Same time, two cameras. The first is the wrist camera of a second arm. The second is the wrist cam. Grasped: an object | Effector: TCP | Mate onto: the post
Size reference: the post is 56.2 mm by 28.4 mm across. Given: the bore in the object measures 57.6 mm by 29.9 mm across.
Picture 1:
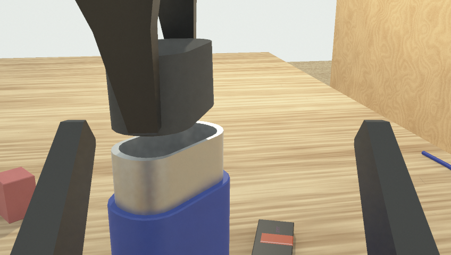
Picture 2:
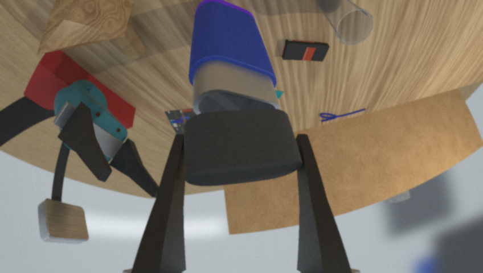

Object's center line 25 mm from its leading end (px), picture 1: (163, 55)
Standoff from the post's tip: 11.4 mm

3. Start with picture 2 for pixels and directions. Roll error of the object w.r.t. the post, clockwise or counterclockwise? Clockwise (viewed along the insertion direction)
Counterclockwise

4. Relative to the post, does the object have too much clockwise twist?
No.
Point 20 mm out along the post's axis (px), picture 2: (243, 140)

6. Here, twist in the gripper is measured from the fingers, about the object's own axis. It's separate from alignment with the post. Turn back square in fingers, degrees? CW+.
-6°

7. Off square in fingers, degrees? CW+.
+6°
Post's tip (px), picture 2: (239, 110)

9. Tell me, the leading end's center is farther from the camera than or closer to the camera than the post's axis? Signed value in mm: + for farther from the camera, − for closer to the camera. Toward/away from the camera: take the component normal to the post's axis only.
-0.9

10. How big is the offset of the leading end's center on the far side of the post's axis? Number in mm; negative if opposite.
-0.9
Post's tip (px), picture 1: (170, 138)
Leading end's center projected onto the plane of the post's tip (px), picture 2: (235, 110)
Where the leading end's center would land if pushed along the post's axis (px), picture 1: (167, 139)
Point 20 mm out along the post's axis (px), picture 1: (169, 93)

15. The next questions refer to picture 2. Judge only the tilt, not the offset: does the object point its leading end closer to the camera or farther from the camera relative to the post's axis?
Farther

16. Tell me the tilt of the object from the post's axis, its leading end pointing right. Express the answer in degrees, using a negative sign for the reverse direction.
-1
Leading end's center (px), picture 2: (237, 126)
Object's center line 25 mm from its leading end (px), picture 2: (244, 168)
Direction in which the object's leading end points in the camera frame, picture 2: [-0.15, -0.88, 0.46]

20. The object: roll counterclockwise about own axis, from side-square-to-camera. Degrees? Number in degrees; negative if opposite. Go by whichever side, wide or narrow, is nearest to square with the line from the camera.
-10
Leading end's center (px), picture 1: (166, 114)
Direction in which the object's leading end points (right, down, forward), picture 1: [0.03, 0.96, 0.29]
